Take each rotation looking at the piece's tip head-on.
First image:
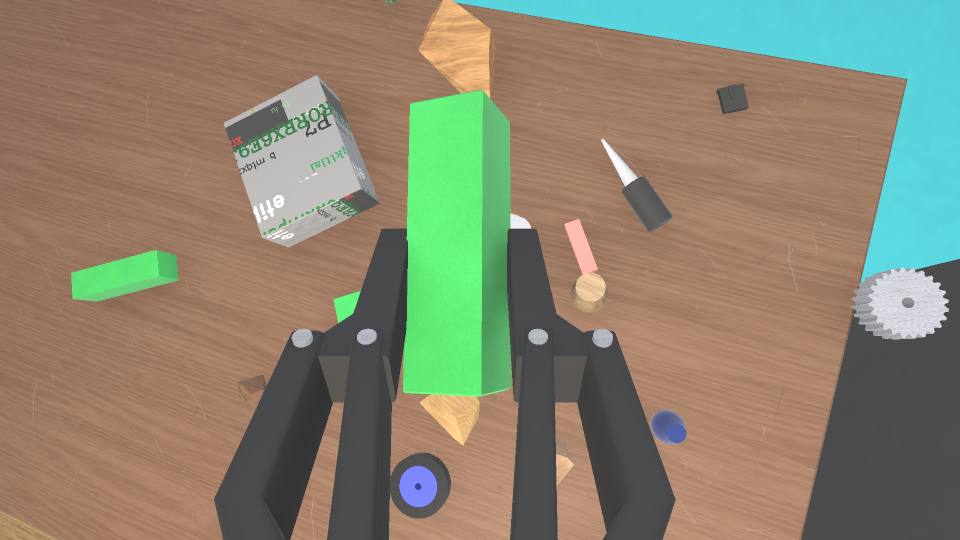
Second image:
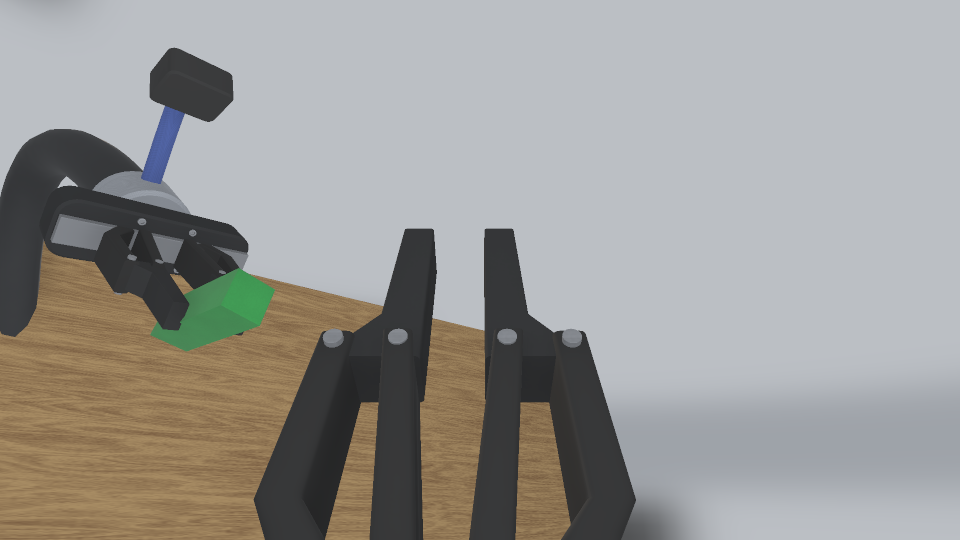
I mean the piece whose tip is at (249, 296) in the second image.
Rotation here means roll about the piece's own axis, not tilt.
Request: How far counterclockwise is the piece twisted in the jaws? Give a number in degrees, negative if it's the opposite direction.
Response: -22
